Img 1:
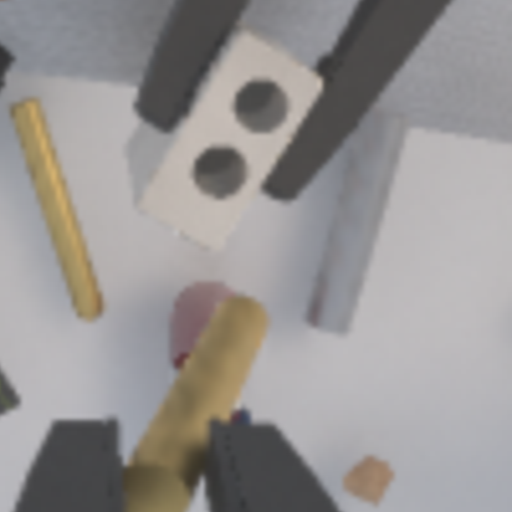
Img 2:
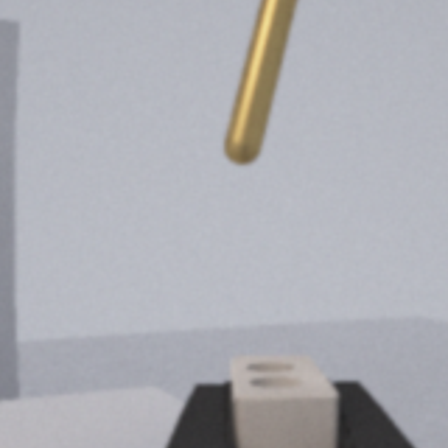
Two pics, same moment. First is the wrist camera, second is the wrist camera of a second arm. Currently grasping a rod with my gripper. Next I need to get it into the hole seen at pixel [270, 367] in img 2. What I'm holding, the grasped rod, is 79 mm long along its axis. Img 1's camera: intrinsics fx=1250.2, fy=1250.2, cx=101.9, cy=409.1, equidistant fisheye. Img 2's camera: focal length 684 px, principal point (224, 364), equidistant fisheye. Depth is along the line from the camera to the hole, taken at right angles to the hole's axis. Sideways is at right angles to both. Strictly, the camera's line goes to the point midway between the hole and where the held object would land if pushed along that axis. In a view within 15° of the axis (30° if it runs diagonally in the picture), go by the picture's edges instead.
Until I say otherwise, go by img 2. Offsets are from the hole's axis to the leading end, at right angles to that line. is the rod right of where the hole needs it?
no

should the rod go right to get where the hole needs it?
yes

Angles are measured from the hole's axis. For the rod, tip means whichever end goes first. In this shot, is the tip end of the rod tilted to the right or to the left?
It's tilted to the left.

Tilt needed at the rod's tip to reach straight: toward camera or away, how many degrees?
Away, 9°

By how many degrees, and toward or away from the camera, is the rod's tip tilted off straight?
9 degrees, toward the camera.

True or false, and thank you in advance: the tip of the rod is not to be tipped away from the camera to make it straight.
False

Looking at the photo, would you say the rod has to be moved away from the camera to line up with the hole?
No

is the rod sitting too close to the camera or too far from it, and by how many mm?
too far from the camera, 13.0 mm

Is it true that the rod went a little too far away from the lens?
Yes
